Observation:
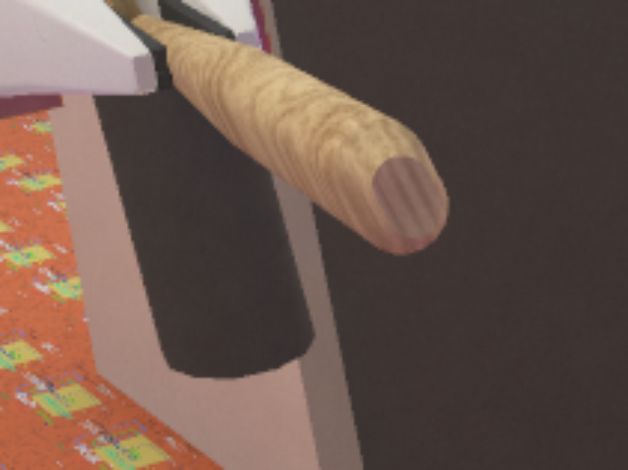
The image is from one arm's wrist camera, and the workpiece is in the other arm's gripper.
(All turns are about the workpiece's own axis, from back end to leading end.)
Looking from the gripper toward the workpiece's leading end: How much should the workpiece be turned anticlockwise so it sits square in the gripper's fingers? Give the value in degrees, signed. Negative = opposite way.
15.1
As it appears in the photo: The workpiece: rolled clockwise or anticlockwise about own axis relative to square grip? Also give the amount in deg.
15.1 deg anticlockwise
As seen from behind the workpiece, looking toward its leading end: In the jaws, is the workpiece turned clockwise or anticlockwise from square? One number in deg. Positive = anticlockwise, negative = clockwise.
-15.1
